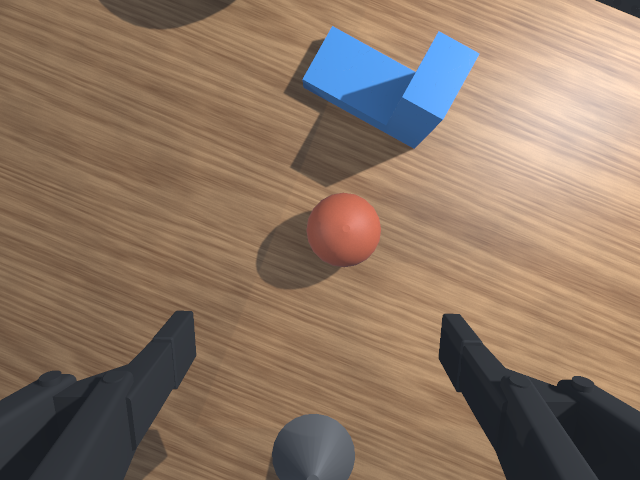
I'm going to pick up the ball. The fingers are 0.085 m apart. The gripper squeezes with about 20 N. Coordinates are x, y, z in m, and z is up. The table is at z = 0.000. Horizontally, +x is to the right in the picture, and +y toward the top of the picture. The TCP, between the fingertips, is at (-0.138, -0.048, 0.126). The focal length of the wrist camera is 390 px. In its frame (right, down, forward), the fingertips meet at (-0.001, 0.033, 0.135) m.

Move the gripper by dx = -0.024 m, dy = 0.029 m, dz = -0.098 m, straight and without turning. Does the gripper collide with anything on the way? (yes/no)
yes

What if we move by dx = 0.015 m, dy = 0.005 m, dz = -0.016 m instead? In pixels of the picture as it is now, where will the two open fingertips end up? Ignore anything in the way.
(246, 312) and (464, 314)

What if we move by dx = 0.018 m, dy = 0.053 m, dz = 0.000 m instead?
(248, 181) and (492, 184)

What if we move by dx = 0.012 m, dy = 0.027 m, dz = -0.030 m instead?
(246, 255) and (447, 257)

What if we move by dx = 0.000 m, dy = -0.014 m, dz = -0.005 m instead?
(199, 371) and (435, 373)

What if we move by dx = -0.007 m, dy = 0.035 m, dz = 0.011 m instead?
(163, 230) and (428, 233)

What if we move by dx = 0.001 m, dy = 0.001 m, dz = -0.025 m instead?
(217, 316) and (424, 319)

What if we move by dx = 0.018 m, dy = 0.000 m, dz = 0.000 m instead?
(246, 333) and (491, 336)

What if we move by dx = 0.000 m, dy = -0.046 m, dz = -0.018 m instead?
(209, 440) and (425, 442)
